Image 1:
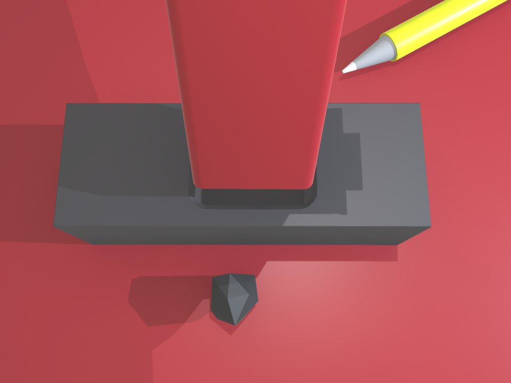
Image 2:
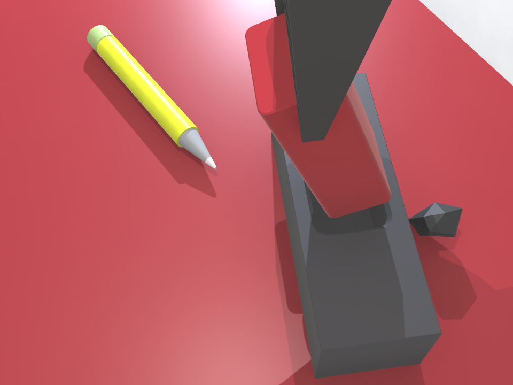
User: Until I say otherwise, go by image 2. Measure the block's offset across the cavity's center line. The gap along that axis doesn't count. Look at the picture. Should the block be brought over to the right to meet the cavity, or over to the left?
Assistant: left
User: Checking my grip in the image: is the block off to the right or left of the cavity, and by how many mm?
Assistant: Right, 1.5 mm
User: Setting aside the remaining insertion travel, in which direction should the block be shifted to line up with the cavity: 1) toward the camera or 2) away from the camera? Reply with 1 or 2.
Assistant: 1
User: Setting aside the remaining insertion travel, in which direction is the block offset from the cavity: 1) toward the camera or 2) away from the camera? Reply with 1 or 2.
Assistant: 2
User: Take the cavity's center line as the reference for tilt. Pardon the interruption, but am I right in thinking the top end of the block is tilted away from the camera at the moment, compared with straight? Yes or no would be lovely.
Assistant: No
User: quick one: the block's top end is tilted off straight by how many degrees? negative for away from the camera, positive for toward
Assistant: +6.6°
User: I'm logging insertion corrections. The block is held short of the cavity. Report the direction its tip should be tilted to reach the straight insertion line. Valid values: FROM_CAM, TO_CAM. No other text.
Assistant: TO_CAM
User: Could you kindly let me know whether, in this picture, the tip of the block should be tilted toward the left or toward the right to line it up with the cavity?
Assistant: The tip should be tilted toward the left.
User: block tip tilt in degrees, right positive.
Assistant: 19.3
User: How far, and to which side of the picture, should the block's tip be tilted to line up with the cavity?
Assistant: 19.3° to the left
